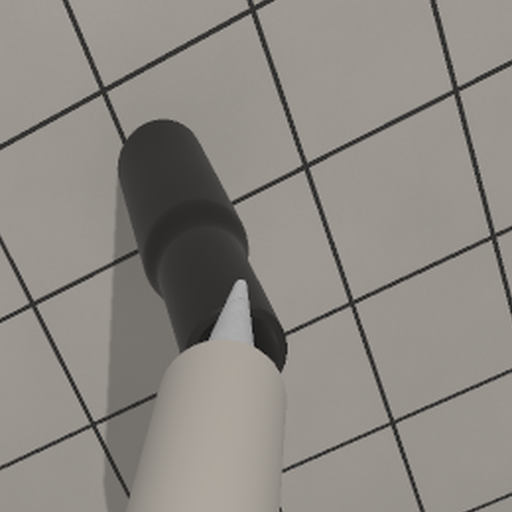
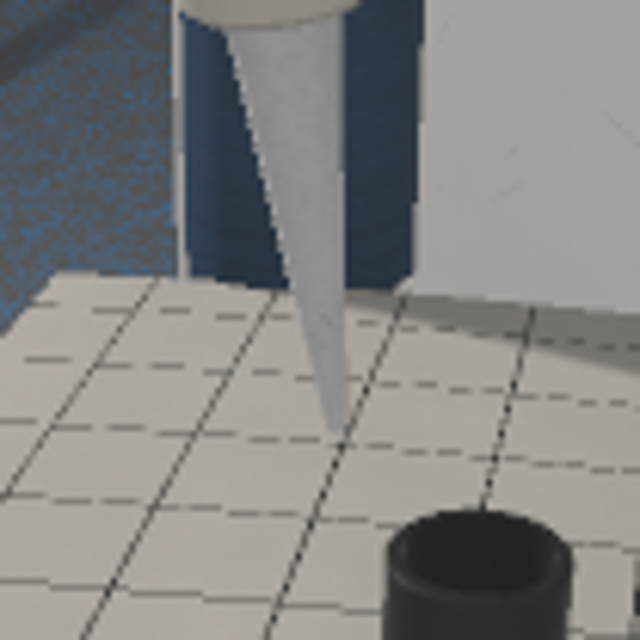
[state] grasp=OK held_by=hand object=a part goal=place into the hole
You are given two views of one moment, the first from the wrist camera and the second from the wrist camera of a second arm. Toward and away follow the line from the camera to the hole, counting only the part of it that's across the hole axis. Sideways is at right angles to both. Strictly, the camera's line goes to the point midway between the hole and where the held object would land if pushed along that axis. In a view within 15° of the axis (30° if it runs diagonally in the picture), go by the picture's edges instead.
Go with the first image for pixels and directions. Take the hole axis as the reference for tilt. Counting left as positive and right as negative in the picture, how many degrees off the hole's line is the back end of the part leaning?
11°
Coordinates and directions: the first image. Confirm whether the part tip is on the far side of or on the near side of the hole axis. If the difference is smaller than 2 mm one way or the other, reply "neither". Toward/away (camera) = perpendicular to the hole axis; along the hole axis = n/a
near side
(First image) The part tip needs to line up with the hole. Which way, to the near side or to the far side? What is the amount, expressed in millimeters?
13 mm to the far side
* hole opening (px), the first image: [235, 356]
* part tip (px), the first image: [240, 285]
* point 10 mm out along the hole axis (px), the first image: [245, 381]
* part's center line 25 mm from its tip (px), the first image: [229, 351]
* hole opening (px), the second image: [479, 552]
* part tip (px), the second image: [337, 429]
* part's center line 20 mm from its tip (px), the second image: [310, 226]
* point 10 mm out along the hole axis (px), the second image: [485, 447]
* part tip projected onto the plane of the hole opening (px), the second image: [336, 514]
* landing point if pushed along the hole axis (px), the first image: [232, 267]
